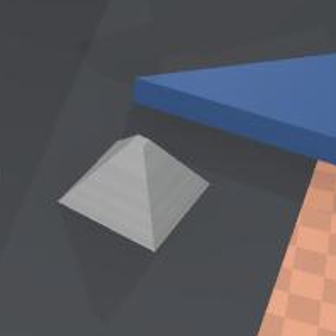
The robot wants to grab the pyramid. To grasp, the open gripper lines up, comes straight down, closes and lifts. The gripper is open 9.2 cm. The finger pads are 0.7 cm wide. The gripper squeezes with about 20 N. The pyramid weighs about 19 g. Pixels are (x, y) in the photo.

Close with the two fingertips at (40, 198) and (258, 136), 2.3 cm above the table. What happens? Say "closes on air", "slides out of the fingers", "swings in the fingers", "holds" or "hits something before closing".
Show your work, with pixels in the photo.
Way in: clear.
The fingers overlap it by 0.3 cm from their tips.
They meet a corner or a slope.
That's too steep for friction to hold.
Answer: slides out of the fingers
